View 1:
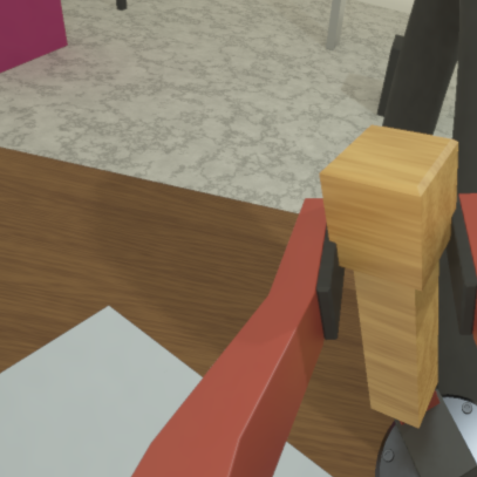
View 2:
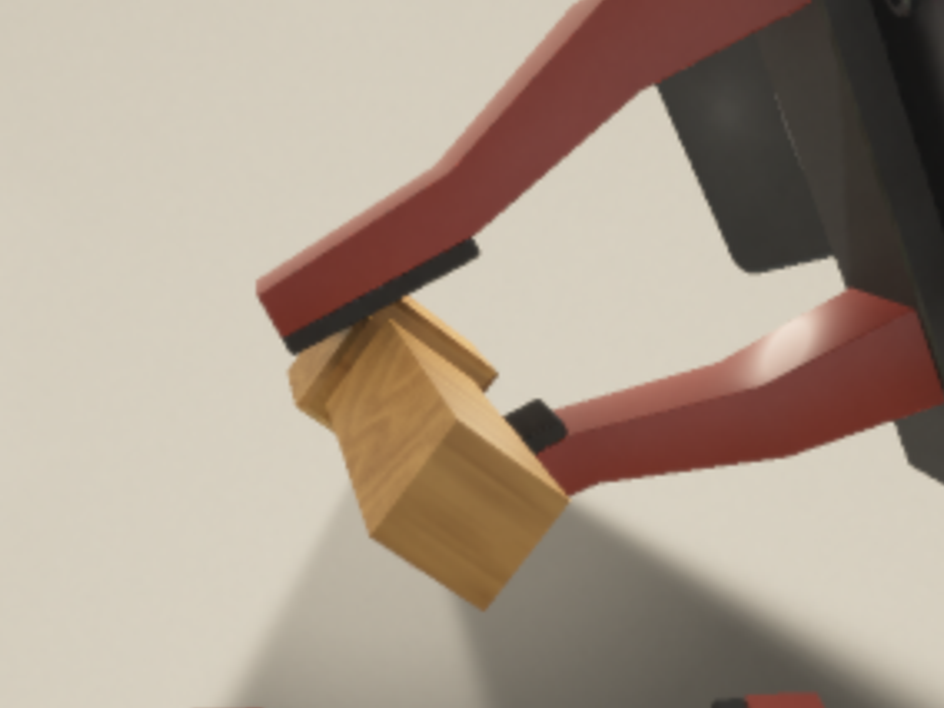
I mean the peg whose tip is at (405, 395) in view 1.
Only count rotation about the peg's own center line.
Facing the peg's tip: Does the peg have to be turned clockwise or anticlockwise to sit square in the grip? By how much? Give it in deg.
Clockwise, 25.7°
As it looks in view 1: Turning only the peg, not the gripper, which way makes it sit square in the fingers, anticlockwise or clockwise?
Anticlockwise
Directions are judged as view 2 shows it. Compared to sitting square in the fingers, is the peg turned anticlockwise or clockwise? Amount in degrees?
Anticlockwise, 25.7°
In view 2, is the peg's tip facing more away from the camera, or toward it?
Toward
